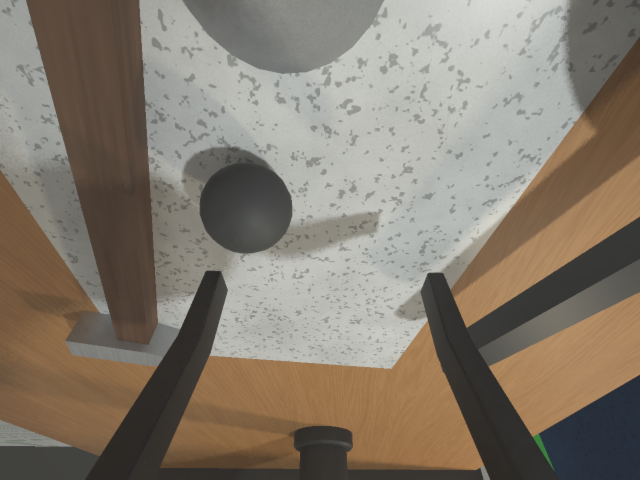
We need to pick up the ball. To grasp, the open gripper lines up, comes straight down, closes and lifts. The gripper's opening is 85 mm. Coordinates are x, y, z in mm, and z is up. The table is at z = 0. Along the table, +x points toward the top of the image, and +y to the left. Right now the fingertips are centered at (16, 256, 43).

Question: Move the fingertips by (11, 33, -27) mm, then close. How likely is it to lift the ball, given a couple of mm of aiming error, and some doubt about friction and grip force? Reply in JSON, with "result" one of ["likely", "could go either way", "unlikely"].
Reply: {"result": "likely"}
